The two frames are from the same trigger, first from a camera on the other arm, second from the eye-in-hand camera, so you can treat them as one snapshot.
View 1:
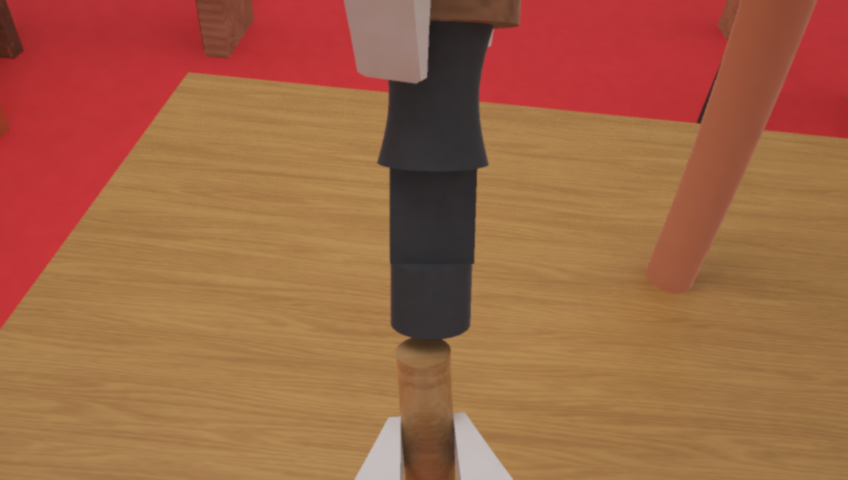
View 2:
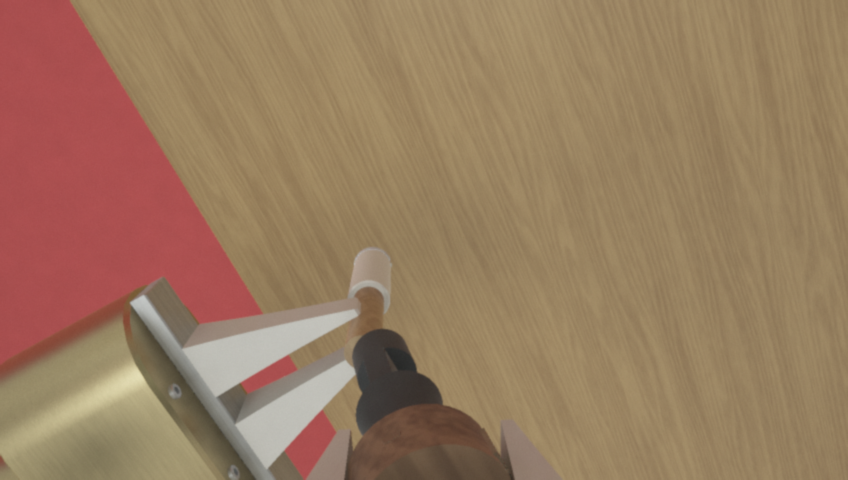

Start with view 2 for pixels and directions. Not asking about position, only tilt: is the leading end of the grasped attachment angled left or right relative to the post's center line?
Left

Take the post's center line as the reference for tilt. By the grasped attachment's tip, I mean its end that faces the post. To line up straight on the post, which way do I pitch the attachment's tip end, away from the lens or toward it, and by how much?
Toward the lens, 2°

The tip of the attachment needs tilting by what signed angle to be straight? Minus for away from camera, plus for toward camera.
+2°

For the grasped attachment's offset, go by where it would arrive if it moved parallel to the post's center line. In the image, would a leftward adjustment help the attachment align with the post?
Yes

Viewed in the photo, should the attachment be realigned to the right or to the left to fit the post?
Left

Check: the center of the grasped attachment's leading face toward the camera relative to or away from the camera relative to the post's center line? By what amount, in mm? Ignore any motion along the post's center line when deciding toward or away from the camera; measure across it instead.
1.3 mm toward
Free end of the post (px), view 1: (423, 350)
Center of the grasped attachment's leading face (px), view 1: (430, 324)
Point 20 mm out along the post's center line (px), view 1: (418, 266)
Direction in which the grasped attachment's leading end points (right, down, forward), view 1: [-0.02, 0.97, 0.25]
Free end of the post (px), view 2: (362, 352)
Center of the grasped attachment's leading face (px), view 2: (380, 354)
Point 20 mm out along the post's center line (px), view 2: (359, 383)
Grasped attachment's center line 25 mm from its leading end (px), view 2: (393, 392)
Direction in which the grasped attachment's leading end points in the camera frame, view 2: [-0.22, -0.24, 0.95]
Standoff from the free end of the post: 3.3 mm
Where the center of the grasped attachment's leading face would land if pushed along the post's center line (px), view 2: (380, 350)
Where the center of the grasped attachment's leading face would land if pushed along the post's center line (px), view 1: (431, 337)
